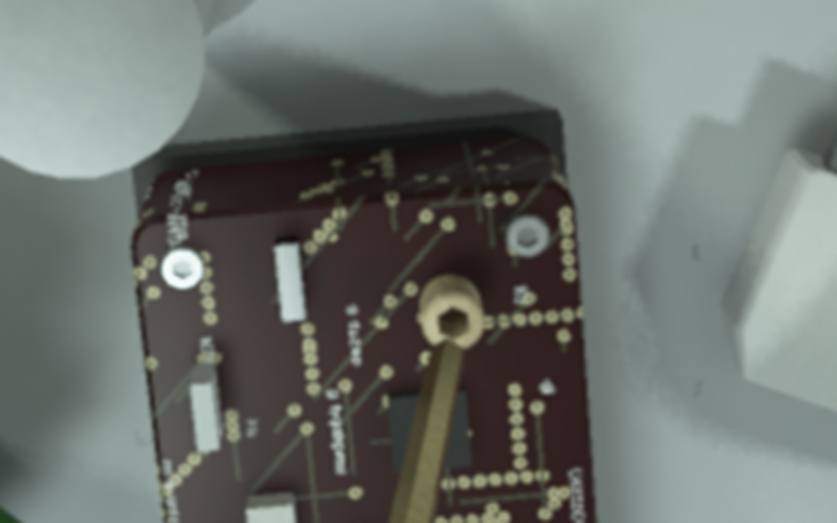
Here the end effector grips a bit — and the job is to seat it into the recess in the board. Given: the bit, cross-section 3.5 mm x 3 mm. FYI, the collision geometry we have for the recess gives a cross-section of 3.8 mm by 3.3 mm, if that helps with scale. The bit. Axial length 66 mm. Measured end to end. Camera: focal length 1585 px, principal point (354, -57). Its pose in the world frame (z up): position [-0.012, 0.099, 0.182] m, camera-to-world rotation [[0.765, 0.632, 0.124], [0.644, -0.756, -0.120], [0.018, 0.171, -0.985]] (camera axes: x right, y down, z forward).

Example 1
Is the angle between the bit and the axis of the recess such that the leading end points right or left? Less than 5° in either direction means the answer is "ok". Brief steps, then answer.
Leading end at (447, 353)
30 mm back along its center line: (412, 518)
If it were straight, that would be at (476, 518)
The difference has a component of 63.7 px left
At about 12.83 px/mm, that's 63.7 / 12.83 = 5.0 mm
Its back end leans asin(5.0 / 30) = 10° that way, so its leading end points right
So: right

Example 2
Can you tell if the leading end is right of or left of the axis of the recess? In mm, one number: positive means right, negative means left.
-1.2

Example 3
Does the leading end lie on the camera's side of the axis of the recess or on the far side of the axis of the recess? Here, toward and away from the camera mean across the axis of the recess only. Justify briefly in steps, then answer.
Leading end at (447, 353), recess at (453, 323)
Gap along the axis ≈ 11.3 mm
Pushed straight in, it lands at (439, 306)
Its miss has a component of 18.7 px towards the camera
Scale that way ≈ 9.11 px/mm
Offset = 18.7 / 9.11 = 2.1 mm
So: camera's side

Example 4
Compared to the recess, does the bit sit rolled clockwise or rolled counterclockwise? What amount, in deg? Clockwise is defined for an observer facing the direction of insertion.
clockwise, 2°

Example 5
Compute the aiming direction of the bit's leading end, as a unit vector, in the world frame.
[0.12, 0.11, -0.99]

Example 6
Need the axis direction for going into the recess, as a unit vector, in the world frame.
[0.00, 0.00, -1.00]

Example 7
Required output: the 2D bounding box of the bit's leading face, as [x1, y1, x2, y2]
[431, 337, 463, 369]

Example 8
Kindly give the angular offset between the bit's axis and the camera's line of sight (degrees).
25°

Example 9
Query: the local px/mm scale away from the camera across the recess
9.1

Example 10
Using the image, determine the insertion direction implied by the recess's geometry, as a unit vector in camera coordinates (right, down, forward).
[-0.02, -0.17, 0.99]
